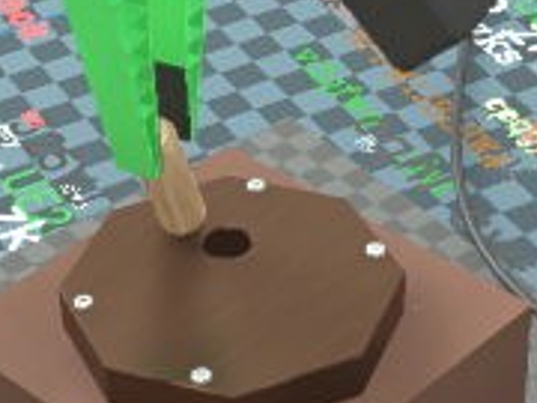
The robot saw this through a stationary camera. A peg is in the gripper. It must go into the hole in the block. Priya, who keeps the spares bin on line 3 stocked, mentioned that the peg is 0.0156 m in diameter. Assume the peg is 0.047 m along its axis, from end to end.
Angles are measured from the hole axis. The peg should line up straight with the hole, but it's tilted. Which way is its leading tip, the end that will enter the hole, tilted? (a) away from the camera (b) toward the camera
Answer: a

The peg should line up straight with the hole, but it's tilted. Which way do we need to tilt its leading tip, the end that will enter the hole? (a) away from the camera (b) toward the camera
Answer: b

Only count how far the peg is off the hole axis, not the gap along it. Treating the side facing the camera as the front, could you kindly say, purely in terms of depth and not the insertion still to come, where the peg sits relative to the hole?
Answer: Behind it

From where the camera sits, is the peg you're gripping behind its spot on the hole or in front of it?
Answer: Behind

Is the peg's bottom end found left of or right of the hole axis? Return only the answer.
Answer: Left

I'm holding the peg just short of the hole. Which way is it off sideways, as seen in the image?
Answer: Left.

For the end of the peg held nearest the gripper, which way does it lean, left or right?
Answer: left

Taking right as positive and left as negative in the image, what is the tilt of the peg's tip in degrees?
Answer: 10°

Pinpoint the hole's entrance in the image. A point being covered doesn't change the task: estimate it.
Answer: (226, 241)

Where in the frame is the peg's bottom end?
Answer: (183, 216)

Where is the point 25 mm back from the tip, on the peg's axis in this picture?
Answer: (166, 174)

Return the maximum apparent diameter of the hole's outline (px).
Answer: 50 px

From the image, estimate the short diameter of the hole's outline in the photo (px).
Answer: 31 px

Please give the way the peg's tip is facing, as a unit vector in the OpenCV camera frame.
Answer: [0.27, 0.49, 0.83]

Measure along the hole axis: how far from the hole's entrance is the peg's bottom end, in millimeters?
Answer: 3.5 mm

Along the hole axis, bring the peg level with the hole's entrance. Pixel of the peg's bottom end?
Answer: (184, 225)

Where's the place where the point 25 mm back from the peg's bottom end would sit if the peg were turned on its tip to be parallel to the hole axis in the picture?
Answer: (179, 155)

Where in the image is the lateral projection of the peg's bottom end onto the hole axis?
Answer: (226, 233)

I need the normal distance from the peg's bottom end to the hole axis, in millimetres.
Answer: 17.0 mm
